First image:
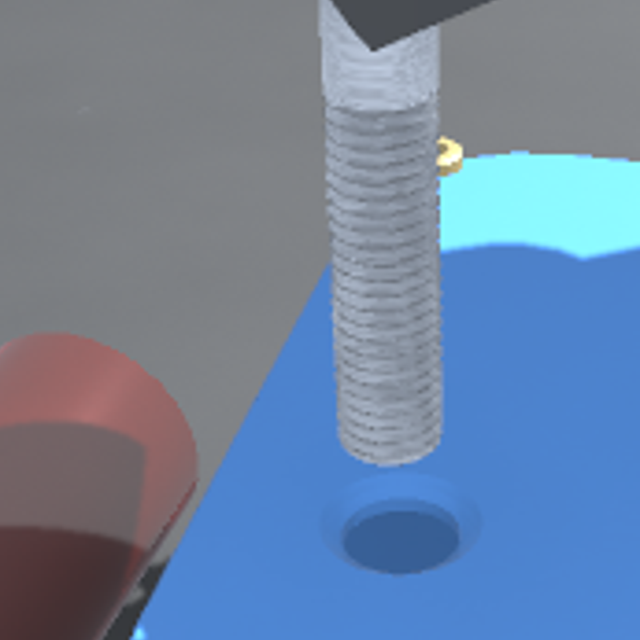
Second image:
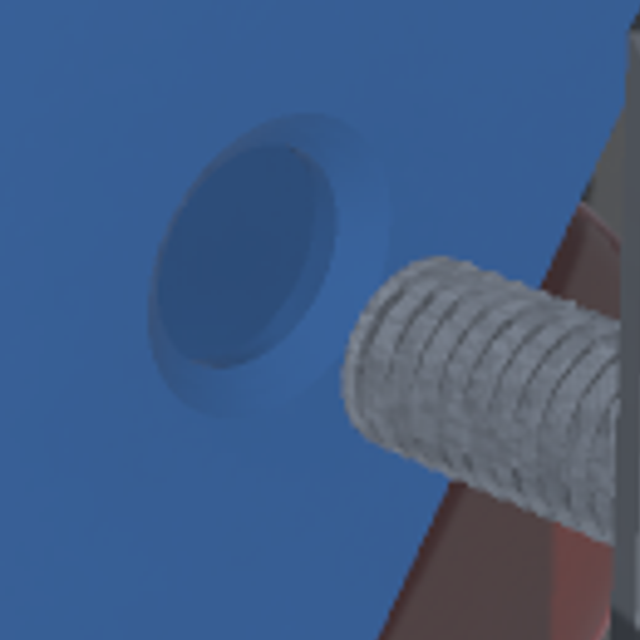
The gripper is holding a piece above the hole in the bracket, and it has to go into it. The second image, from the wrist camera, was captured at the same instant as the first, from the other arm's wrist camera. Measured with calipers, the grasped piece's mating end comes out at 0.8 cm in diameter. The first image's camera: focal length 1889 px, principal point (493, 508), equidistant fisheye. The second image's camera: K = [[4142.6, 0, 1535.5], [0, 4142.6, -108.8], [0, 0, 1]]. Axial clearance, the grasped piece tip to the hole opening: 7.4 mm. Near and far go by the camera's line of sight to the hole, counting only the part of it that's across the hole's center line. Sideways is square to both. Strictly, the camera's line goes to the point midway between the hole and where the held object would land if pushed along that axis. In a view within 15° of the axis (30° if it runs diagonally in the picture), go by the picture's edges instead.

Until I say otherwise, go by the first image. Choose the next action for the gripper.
Move the piece 0.6 mm right and 1.1 mm closer to the camera. Then guide it straight in.
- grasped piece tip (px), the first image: (390, 436)
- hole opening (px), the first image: (400, 522)
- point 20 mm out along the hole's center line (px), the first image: (394, 304)
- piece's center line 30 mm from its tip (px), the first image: (380, 77)
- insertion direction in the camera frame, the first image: [-0.01, 0.78, 0.62]
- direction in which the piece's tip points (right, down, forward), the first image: [-0.01, 0.78, 0.62]
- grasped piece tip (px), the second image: (411, 348)
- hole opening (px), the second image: (272, 266)
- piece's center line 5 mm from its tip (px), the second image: (505, 387)
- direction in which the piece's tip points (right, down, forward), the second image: [-0.85, -0.25, 0.46]
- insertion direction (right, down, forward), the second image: [-0.85, -0.25, 0.46]
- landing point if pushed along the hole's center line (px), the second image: (275, 293)
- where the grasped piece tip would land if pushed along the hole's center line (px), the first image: (392, 513)
